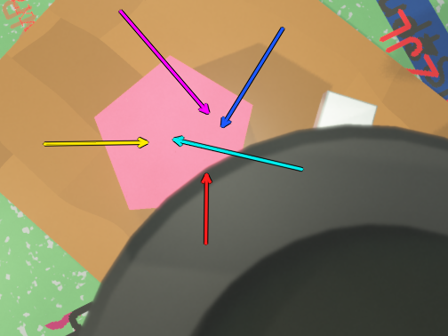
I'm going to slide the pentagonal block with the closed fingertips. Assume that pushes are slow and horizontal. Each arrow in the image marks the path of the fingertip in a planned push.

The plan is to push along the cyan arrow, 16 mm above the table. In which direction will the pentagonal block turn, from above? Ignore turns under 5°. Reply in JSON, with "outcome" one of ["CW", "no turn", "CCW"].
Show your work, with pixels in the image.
The push goes from [301, 169] to [174, 139].
In the image, it goes mostly left.
The center of mass is at [179, 139].
The push's line passes through the center of mass.
Pushing left, through the center of mass, slides it with almost no turn.
Answer: {"outcome": "no turn"}
